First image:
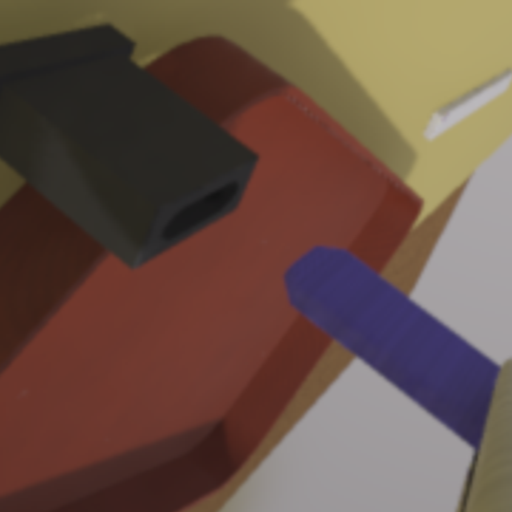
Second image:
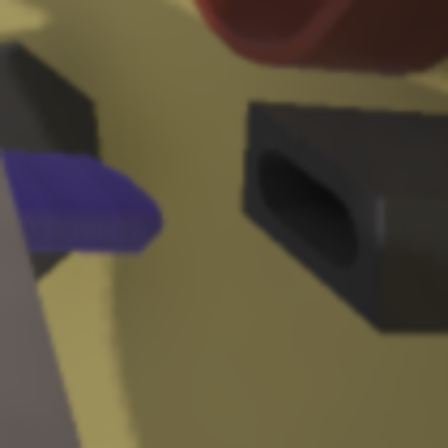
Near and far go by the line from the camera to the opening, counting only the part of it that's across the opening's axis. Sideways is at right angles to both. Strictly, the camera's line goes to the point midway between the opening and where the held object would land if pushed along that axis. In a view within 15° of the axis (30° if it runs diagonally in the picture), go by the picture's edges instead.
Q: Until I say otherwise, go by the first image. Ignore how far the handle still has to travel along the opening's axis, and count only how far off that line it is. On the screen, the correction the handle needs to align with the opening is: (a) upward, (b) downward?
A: (b) downward
